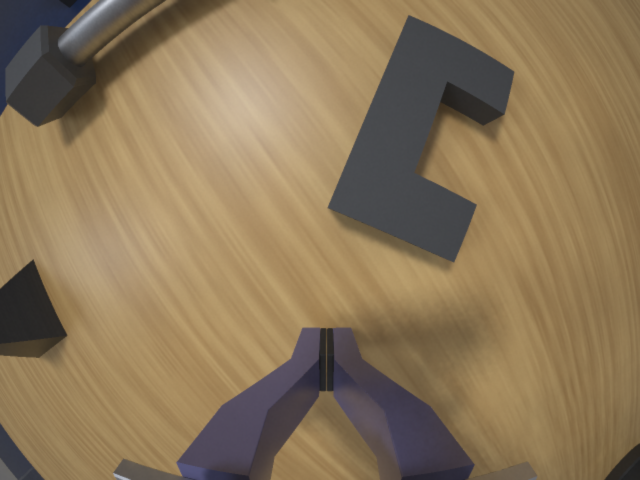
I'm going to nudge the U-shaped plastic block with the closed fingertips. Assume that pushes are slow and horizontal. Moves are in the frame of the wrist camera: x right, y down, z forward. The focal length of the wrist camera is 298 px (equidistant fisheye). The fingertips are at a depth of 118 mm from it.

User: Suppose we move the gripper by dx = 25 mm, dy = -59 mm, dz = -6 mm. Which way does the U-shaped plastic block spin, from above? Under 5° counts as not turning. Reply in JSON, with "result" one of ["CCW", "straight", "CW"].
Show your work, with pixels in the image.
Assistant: The push goes from (326, 345) to (391, 200).
In the image, it goes mostly up.
The center of mass is at (420, 128).
The push's line passes through the center of mass.
Pushing up, through the center of mass, slides it with almost no turn.
Answer: {"result": "straight"}

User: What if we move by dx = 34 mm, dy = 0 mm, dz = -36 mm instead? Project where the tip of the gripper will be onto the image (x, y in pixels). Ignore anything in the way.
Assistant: (434, 377)
